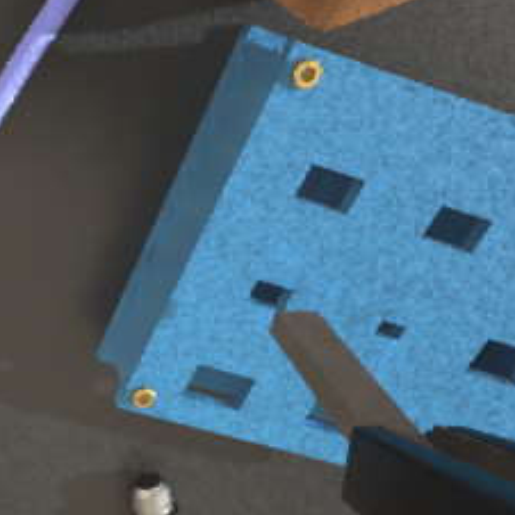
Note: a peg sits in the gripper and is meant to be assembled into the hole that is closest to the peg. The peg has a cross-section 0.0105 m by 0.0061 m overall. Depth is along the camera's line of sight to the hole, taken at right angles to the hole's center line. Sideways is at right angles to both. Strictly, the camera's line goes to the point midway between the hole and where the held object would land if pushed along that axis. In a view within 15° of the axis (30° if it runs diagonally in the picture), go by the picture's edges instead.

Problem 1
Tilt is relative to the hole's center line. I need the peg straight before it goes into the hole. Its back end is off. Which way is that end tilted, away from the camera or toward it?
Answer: Away from the camera.

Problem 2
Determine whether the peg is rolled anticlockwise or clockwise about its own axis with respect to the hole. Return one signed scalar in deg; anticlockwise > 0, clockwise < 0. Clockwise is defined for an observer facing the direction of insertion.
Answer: +16

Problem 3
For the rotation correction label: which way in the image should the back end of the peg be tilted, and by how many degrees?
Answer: Right, 2°

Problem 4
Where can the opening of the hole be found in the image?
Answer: [270, 296]

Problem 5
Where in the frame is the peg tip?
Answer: [292, 321]

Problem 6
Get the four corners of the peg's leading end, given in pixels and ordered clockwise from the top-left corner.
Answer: [274, 310], [316, 310], [309, 331], [268, 331]

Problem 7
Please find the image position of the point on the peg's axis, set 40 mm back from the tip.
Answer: [359, 407]

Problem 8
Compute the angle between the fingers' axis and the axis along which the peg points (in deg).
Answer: 21°

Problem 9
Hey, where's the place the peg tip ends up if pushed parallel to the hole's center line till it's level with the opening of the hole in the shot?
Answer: [270, 296]

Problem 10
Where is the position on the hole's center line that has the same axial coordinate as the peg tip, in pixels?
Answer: [292, 320]

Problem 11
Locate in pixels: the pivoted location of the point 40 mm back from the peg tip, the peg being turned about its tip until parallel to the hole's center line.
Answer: [363, 399]

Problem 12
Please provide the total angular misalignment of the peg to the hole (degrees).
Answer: 3°
